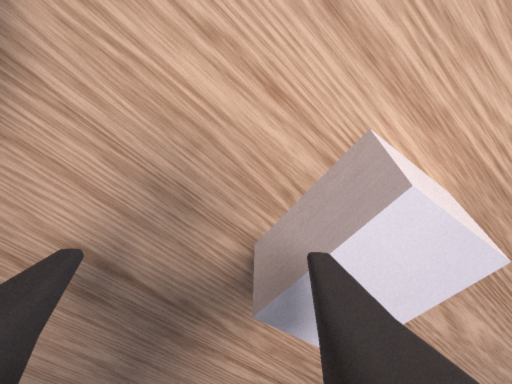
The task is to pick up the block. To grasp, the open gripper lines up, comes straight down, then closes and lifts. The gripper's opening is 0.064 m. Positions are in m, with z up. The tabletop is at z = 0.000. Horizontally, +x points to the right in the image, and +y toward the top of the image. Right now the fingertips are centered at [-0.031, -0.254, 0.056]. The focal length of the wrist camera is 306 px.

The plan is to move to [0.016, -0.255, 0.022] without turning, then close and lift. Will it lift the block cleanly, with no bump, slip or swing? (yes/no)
no

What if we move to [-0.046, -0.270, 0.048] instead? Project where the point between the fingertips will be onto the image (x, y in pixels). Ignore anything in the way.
[160, 269]

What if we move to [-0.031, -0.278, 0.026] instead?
[214, 242]

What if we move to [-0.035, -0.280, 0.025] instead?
[206, 244]

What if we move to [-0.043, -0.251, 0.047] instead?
[161, 224]

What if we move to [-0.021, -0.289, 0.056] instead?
[235, 326]

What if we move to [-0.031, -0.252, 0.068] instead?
[185, 280]

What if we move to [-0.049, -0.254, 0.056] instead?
[130, 253]
